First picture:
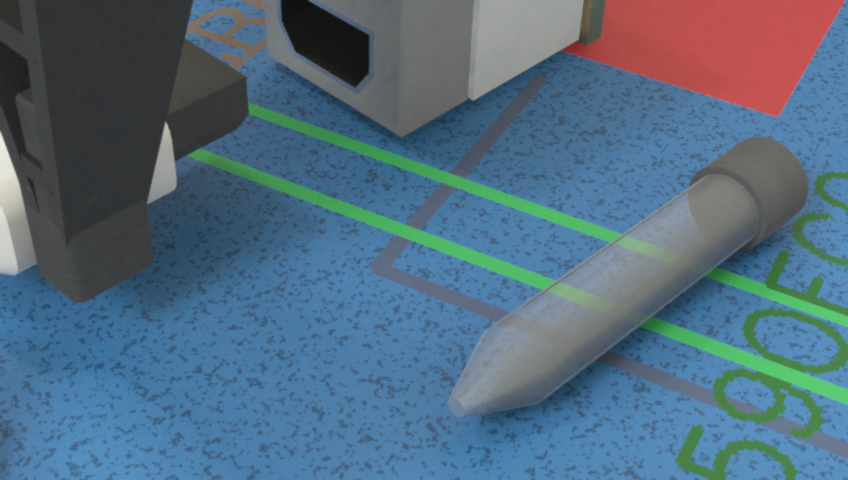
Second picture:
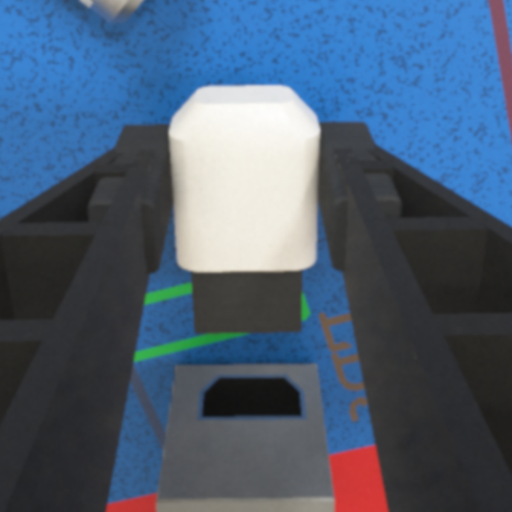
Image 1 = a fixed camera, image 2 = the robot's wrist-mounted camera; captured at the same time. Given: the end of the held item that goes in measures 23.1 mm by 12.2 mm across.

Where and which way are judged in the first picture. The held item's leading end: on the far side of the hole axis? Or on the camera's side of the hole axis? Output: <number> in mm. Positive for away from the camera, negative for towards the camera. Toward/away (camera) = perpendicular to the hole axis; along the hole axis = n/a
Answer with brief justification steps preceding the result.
The first picture: tip at [205, 78], hole at [324, 39]
The second picture: tip at [247, 315], hole at [251, 396]
Let g be the gap along the axis, d the offset away from the first picture's camera, and s the offset downward in the first picture
s ≈ -3.0 mm
In the first picture it looks 20.9 mm out along the axis: 0.83 g + 0.56 d = 20.9
In the second picture it looks -0.6 mm across the axis (right is positive): 0.78 d - 0.63 s = -0.6
Solving: g = 27.3 mm, d = -3.2 mm
=> -3.2
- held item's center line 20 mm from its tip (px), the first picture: [106, 126]
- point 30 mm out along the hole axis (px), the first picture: [193, 104]
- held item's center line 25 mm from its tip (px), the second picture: [246, 218]
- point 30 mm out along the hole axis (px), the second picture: [250, 294]
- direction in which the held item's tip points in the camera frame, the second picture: [0.01, 0.92, 0.39]
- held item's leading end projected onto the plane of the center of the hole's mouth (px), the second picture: [249, 409]
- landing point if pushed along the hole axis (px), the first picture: [326, 20]
